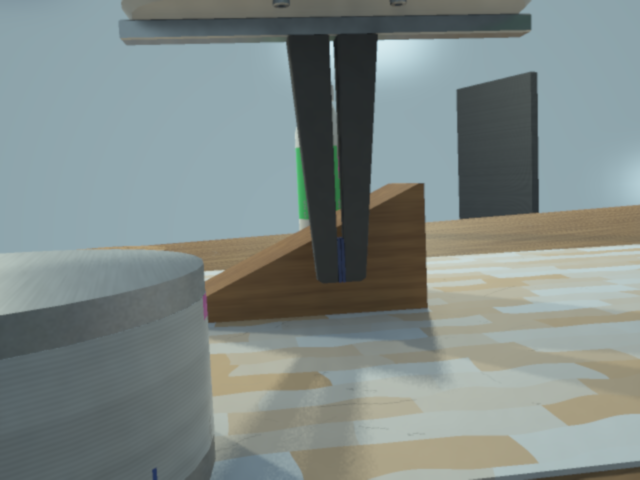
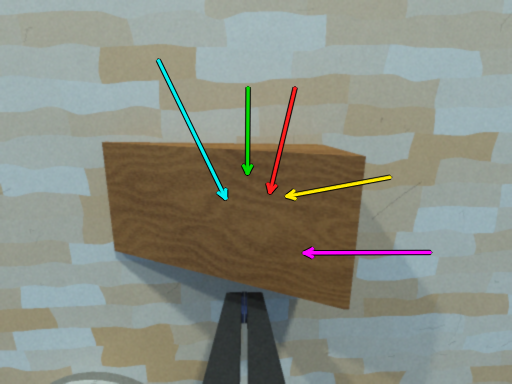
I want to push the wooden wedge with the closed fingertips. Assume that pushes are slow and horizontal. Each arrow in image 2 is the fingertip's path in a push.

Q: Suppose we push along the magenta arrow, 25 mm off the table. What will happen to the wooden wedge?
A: It slides, and turns clockwise by about 10° (seen from above).
